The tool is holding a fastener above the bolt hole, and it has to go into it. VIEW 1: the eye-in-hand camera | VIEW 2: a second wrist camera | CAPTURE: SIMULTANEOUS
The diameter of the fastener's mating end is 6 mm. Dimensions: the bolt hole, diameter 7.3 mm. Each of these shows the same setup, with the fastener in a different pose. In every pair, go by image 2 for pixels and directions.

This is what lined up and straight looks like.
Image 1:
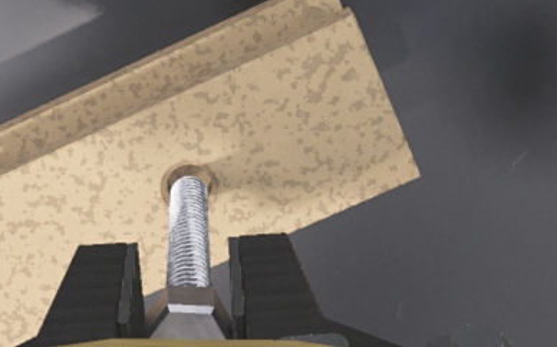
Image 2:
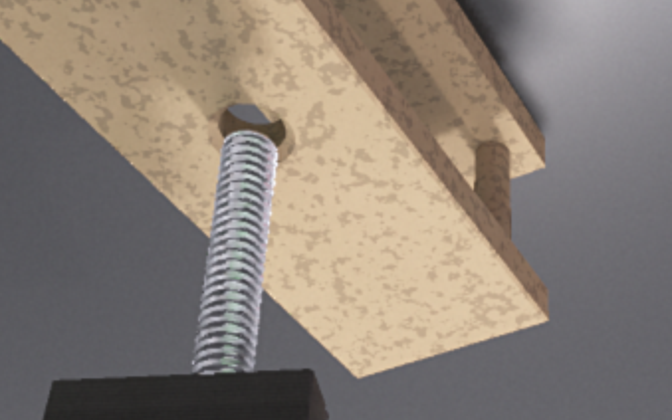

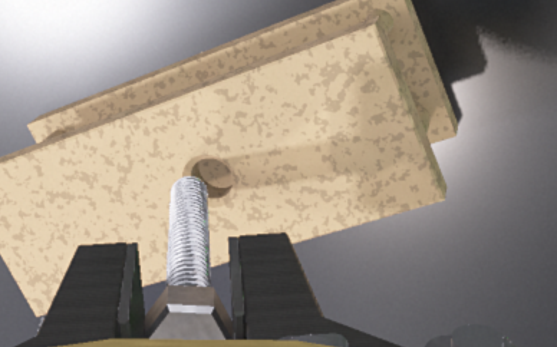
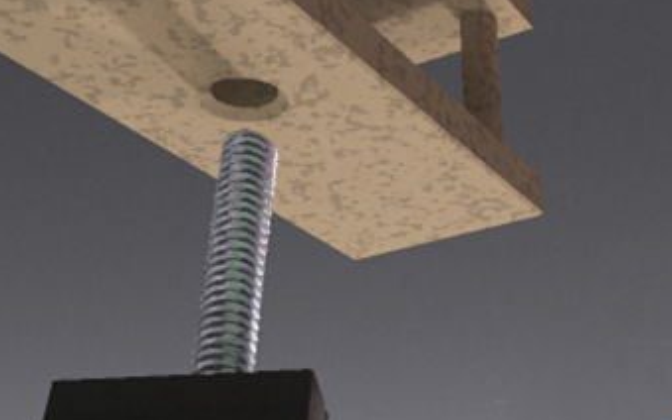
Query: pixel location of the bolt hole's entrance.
[244, 100]

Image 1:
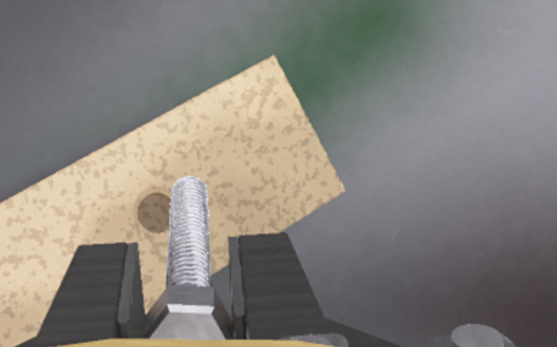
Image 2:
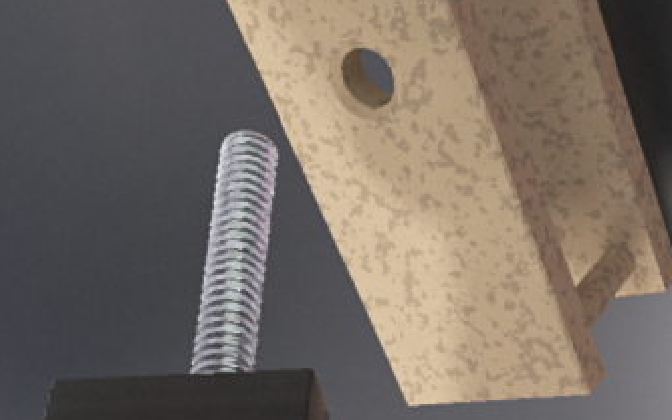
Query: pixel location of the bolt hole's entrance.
[363, 81]
